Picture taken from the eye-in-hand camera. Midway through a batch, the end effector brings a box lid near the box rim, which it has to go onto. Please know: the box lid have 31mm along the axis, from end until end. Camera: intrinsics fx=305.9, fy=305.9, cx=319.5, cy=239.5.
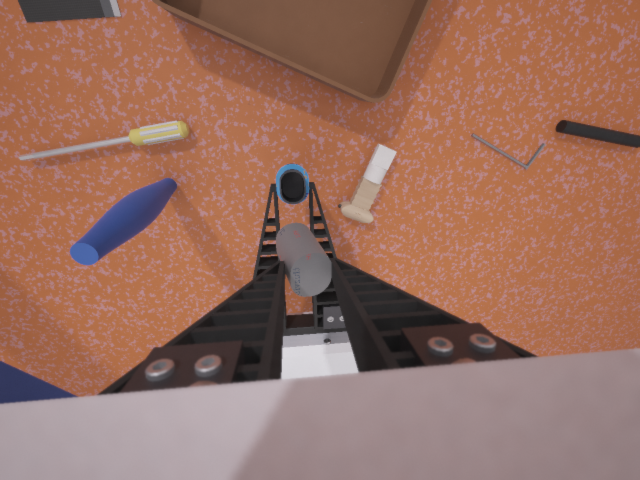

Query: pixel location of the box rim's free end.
(292, 187)
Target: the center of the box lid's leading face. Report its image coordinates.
(293, 242)
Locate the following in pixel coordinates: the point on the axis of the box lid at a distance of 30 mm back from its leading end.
(310, 274)
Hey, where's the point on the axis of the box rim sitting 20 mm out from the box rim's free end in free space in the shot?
(292, 190)
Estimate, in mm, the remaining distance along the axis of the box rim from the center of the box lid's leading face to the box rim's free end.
Hard to tell when looking along the axis: probably 0 to 12 mm. A look from the side would help.
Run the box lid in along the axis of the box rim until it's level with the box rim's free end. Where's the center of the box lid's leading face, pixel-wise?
(293, 240)
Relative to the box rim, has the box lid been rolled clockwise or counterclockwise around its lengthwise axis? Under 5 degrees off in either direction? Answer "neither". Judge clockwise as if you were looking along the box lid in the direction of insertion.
neither
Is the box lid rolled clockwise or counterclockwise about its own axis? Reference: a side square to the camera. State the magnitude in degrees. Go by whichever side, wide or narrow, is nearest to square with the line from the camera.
Clockwise, 23 degrees
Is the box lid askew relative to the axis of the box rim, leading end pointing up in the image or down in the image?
Up
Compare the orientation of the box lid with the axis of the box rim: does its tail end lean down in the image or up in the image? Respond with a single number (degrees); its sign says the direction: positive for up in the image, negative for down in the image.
-14
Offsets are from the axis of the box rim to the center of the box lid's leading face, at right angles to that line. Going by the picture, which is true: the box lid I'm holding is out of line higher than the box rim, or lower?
lower
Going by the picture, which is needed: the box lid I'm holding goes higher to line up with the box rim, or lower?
higher
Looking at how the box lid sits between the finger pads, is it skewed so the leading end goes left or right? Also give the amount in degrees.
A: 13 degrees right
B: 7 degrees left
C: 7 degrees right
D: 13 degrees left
D
